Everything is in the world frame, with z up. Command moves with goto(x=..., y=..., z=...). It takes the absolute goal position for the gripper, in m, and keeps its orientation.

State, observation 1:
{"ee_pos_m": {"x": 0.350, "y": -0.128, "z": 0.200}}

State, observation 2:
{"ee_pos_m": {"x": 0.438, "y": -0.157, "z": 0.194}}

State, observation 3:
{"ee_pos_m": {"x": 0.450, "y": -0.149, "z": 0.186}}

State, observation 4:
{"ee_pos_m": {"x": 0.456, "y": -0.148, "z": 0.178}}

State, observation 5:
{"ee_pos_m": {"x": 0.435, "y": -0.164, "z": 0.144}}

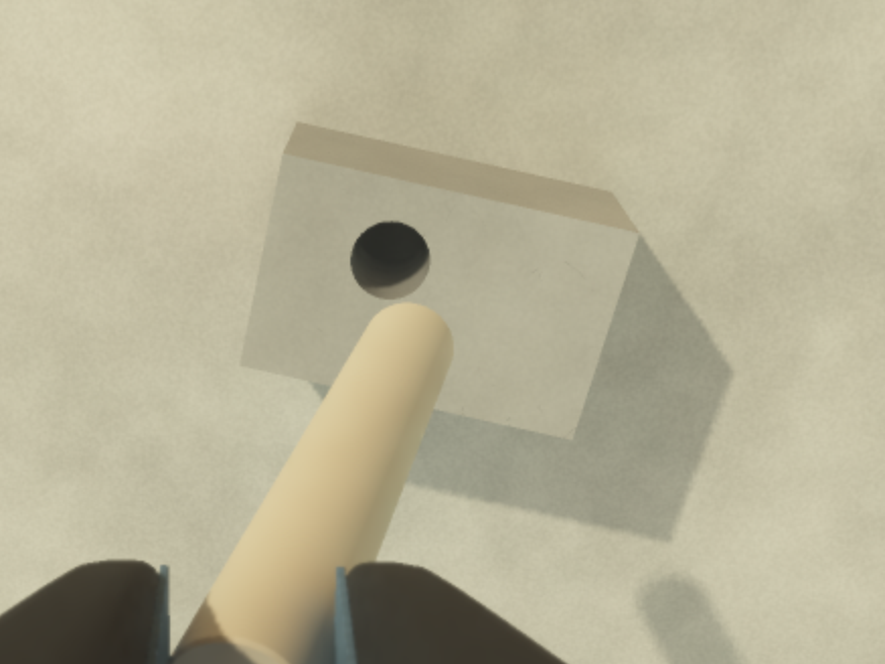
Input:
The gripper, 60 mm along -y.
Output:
goto(x=0.435, y=-0.224, z=0.144)
